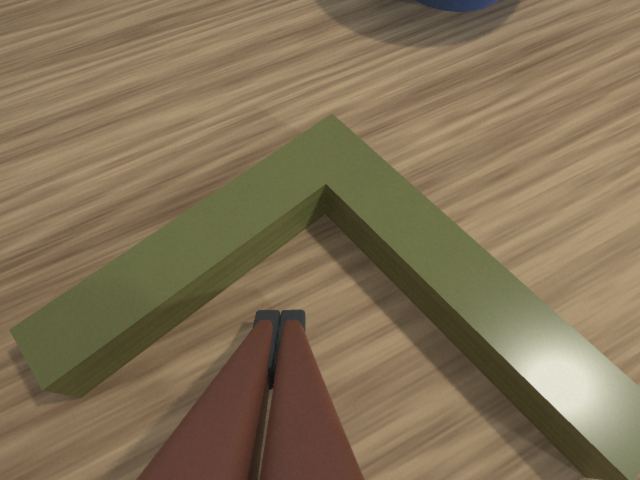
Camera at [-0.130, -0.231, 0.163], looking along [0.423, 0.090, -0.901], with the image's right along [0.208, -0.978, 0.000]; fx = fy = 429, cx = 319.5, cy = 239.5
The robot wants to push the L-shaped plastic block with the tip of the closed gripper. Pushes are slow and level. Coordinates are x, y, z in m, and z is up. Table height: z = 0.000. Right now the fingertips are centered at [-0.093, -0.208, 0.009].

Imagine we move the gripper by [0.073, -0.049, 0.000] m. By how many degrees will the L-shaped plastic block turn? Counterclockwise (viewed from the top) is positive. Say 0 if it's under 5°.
0

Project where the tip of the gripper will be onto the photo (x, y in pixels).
[435, 180]
